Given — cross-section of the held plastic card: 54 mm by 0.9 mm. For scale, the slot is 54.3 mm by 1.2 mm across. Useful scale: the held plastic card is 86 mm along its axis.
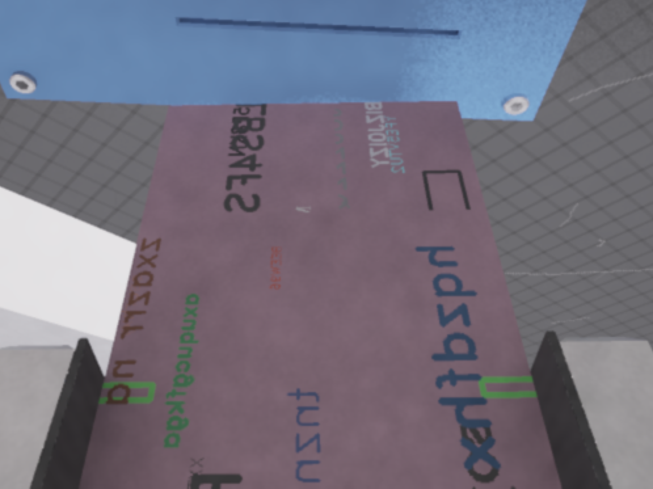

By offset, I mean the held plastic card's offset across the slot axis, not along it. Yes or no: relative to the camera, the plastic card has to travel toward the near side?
Yes
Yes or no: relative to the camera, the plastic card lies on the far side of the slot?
Yes
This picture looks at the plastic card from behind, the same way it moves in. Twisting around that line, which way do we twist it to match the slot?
Clockwise.
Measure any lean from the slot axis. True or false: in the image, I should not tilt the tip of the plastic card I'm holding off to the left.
True
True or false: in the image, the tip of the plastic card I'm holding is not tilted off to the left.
False
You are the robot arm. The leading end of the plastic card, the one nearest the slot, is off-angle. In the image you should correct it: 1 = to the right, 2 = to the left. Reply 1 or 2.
1
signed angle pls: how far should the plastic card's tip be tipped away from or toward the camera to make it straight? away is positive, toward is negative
-4°
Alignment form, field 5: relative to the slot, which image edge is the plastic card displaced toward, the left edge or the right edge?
Left edge
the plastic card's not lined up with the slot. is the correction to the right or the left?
to the right
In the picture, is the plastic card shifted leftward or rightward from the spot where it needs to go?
It's shifted leftward.
